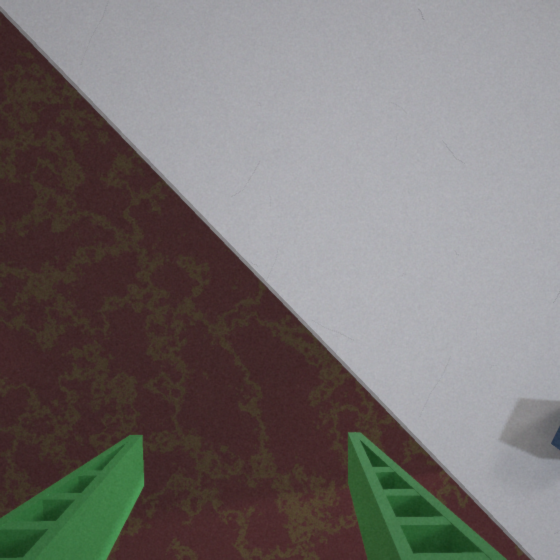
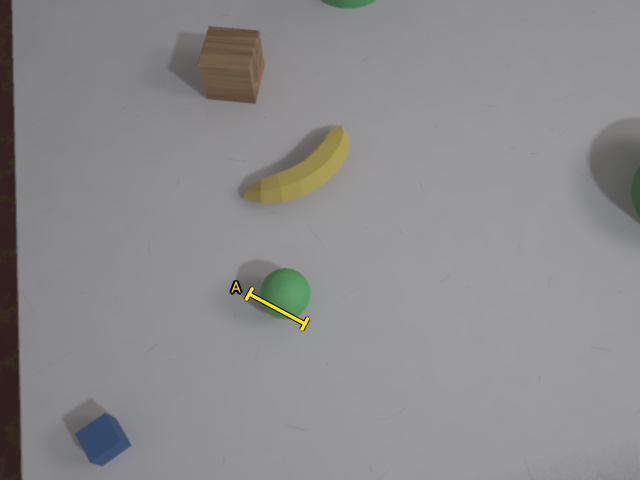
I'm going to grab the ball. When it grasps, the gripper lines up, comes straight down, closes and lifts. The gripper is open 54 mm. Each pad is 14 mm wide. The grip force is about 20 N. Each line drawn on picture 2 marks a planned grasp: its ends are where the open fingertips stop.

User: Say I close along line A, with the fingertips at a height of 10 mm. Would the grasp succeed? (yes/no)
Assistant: yes

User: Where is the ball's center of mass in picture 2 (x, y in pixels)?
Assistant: (285, 293)
